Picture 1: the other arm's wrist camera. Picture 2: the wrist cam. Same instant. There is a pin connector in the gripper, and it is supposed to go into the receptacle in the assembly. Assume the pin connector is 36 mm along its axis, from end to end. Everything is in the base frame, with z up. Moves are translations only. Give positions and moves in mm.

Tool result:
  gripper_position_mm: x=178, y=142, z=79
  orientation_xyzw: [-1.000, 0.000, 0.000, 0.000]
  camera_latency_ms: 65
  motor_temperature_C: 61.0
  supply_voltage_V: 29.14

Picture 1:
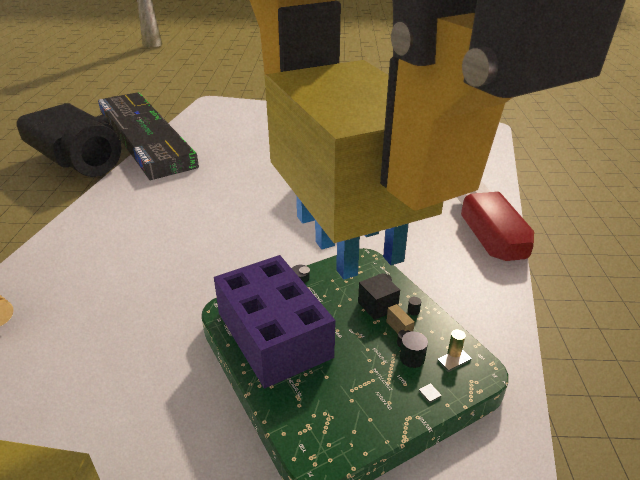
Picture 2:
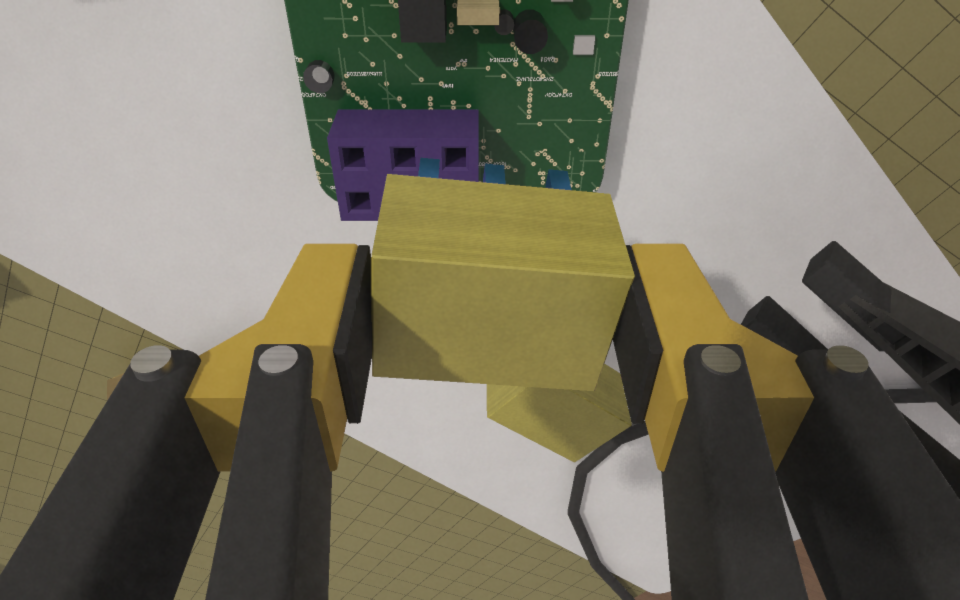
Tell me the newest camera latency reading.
65 ms
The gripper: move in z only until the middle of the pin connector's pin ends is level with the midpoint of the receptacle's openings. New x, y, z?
x=178, y=142, z=50
